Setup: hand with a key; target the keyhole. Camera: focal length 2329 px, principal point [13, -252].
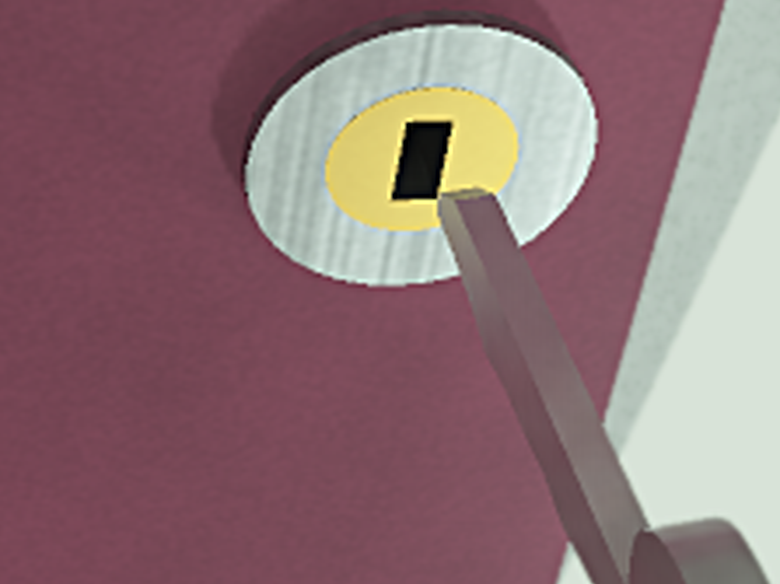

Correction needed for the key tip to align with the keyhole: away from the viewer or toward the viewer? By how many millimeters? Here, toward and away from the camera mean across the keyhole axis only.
2 mm away
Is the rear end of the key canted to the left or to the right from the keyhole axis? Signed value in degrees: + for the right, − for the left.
3.7
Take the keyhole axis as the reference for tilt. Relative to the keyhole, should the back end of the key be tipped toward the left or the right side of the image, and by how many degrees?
Toward the left side, 3.7 degrees
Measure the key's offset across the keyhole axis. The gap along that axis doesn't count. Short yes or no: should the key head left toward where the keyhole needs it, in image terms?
Yes
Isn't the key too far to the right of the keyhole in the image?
Yes
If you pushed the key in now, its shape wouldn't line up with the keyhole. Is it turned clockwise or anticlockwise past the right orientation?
It's turned anticlockwise past it.
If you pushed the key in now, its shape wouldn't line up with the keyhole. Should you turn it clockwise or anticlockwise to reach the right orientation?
Turn it clockwise.
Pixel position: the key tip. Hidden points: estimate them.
[457, 201]
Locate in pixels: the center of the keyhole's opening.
[421, 160]
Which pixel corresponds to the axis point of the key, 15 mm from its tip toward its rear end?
[542, 391]
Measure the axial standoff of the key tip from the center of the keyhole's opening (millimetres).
6
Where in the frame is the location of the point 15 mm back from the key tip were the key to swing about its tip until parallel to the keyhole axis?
[526, 402]
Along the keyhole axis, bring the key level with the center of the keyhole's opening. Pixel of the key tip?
[432, 129]
